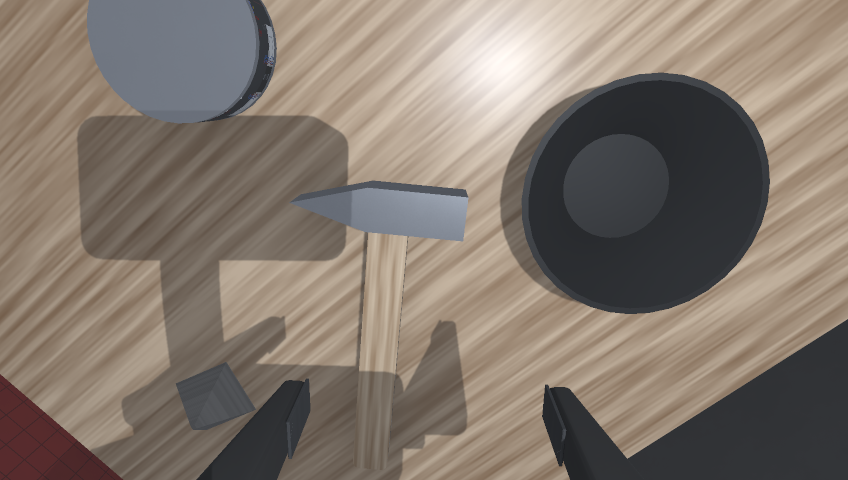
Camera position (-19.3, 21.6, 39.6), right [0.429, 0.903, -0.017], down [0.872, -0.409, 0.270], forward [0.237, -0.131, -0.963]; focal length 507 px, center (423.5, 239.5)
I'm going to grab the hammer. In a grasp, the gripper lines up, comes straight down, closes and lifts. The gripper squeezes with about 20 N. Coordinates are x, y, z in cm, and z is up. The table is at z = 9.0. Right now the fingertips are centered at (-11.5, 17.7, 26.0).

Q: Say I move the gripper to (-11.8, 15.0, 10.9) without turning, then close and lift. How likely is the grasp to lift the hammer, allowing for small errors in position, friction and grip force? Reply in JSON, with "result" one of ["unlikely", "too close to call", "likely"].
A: {"result": "too close to call"}
